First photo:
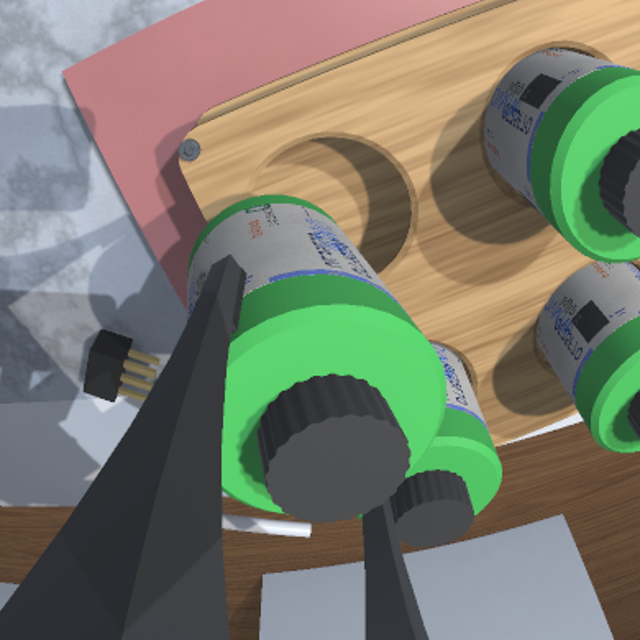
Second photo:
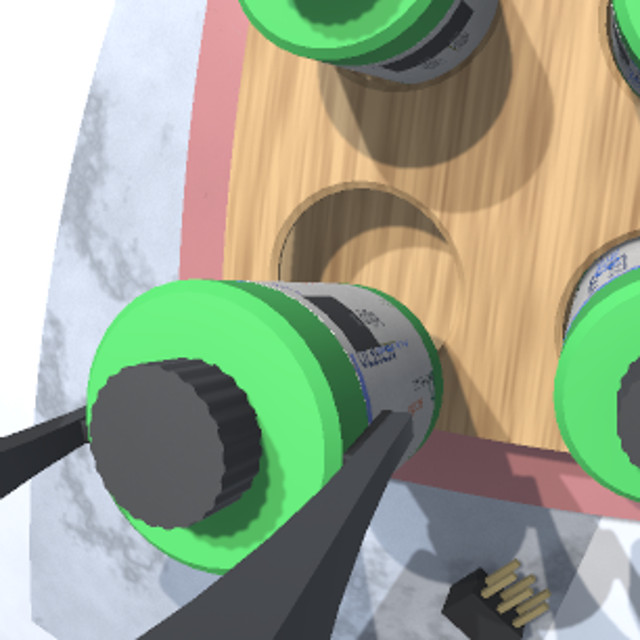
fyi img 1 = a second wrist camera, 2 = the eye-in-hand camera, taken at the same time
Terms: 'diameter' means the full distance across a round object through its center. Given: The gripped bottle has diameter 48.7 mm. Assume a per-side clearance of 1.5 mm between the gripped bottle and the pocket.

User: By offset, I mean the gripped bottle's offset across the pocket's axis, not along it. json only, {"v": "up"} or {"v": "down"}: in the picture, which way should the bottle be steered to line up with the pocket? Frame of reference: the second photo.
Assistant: {"v": "up"}

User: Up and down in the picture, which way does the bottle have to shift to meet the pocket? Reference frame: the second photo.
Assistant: Up

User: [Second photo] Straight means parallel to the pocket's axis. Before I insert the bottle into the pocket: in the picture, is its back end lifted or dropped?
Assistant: Lifted

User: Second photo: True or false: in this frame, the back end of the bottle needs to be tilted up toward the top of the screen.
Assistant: False

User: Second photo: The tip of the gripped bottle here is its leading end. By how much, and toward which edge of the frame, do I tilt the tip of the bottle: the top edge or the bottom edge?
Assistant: 11° toward the top edge
